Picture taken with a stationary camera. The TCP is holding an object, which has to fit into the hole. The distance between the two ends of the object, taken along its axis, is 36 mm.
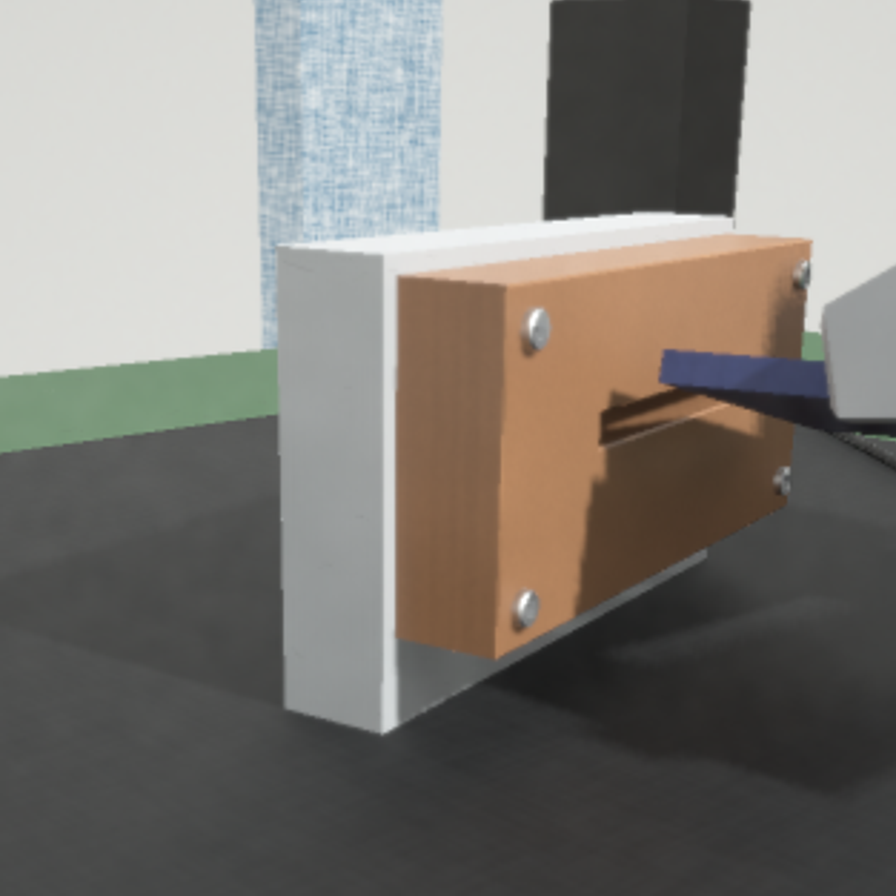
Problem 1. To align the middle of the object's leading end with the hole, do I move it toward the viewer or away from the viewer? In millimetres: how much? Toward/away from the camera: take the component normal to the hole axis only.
away, 0.2 mm
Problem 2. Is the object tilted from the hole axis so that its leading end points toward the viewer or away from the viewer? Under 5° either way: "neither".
neither
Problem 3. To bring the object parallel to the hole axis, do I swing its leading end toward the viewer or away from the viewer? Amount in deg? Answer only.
toward, 1.0°
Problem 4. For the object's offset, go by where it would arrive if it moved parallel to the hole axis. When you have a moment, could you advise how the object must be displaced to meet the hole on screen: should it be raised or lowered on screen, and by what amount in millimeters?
Lowered, 1.6 mm
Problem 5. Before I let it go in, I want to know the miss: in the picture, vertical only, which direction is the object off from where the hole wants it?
Up
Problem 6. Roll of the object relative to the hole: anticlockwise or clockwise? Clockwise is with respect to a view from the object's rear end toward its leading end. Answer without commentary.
clockwise
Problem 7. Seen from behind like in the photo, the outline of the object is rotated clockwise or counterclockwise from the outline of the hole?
clockwise
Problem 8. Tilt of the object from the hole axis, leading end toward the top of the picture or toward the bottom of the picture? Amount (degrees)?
down, 1.3°
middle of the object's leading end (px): [746, 394]
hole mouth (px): [695, 399]
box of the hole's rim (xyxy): [599, 359, 772, 448]
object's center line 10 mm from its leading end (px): [812, 399]
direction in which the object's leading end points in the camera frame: [-0.84, -0.18, 0.50]
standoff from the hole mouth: 8.0 mm
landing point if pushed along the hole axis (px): [696, 388]
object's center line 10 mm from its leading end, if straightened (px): [812, 401]
